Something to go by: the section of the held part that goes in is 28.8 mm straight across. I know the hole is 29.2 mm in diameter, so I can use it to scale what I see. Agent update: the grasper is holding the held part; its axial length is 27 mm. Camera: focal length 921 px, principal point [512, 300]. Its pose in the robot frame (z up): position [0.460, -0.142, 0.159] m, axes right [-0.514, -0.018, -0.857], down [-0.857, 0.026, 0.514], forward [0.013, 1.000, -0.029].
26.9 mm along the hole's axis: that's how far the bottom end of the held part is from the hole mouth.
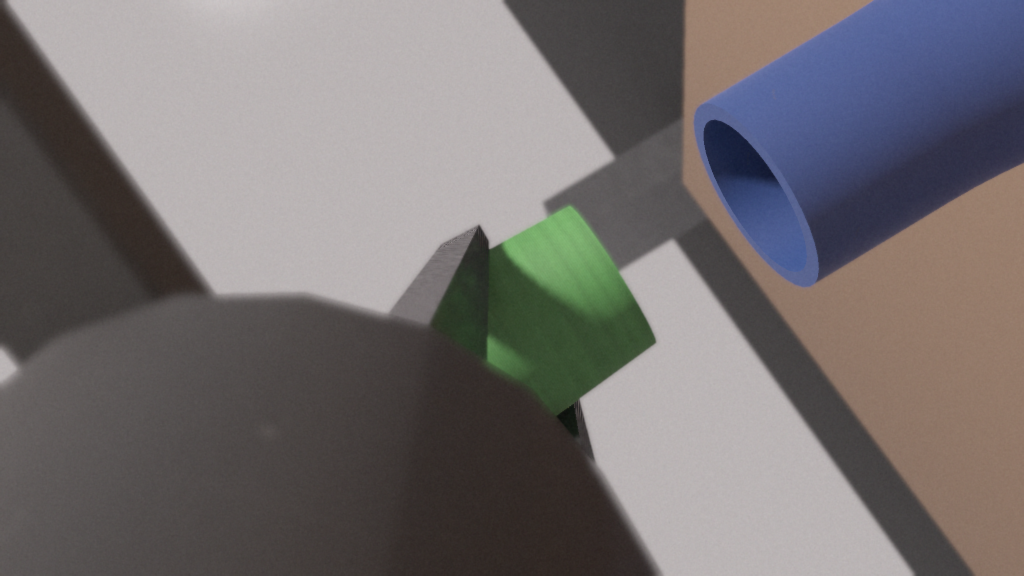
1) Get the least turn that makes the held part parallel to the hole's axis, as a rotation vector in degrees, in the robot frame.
[3, 1, 0]
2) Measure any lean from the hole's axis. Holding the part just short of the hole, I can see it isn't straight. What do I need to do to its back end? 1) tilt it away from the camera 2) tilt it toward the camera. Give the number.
2
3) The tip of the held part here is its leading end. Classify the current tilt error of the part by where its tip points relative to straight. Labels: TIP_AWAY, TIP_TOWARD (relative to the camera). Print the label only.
TIP_TOWARD
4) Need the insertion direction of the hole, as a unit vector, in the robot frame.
[0.00, 0.00, -1.00]
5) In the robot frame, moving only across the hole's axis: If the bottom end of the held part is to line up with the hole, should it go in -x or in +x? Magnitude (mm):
1.0 mm -x
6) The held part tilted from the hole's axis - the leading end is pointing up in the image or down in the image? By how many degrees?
1° up
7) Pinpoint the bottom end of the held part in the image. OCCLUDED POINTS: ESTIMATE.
[612, 274]
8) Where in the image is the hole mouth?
[752, 196]
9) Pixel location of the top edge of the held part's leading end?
[568, 206]
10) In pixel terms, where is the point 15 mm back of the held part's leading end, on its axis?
[535, 322]
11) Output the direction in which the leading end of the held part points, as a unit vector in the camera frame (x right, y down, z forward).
[0.85, -0.53, -0.02]
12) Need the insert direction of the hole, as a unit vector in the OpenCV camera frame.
[0.86, -0.51, 0.03]
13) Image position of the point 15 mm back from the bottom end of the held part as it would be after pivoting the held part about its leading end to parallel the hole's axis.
[534, 321]
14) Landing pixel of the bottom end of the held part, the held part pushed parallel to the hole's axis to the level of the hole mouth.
[749, 191]
